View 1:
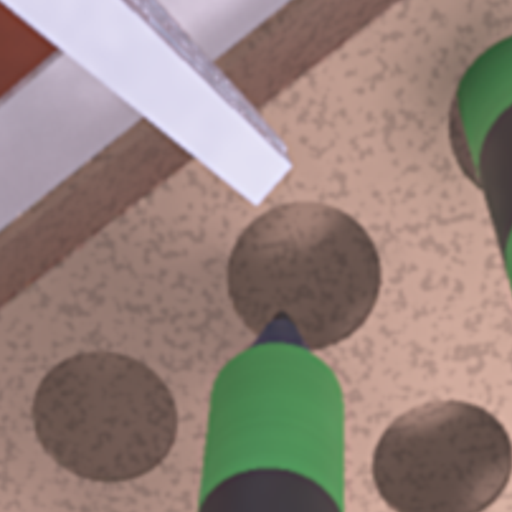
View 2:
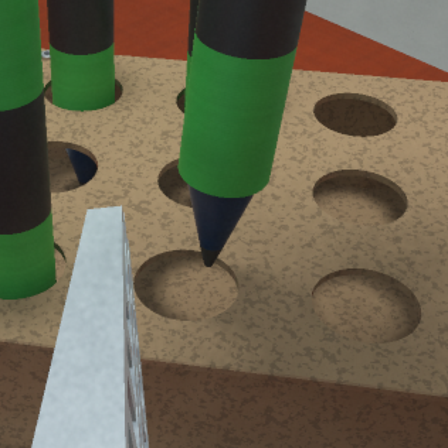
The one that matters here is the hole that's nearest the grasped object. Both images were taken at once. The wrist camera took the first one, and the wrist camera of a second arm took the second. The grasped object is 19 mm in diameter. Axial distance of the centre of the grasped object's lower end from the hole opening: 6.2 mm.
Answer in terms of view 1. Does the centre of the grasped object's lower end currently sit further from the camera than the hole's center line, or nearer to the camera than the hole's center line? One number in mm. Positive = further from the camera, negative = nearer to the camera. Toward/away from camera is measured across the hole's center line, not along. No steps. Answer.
3

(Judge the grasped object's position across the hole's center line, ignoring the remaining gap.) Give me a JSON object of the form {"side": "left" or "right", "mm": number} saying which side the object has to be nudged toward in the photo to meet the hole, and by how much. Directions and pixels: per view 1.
{"side": "right", "mm": 4}

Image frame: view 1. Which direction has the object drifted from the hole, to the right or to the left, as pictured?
It has drifted to the left.

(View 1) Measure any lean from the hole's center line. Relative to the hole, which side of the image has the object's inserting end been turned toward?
Right

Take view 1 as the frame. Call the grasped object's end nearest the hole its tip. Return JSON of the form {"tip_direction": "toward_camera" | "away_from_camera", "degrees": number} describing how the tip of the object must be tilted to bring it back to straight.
{"tip_direction": "away_from_camera", "degrees": 2.8}
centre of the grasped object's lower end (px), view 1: (281, 315)
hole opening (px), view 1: (304, 279)
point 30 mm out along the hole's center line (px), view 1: (308, 368)
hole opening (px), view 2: (186, 283)
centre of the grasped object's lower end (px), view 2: (208, 264)
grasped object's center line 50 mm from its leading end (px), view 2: (241, 65)
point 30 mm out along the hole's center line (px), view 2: (192, 177)
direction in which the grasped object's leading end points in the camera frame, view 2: [-0.06, 0.76, 0.64]
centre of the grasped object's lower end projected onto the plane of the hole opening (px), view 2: (206, 284)
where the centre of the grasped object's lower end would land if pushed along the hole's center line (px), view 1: (281, 298)

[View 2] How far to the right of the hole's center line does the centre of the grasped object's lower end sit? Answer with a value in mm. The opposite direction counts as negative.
5

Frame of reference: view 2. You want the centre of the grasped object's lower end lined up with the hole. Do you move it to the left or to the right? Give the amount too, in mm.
left, 5 mm
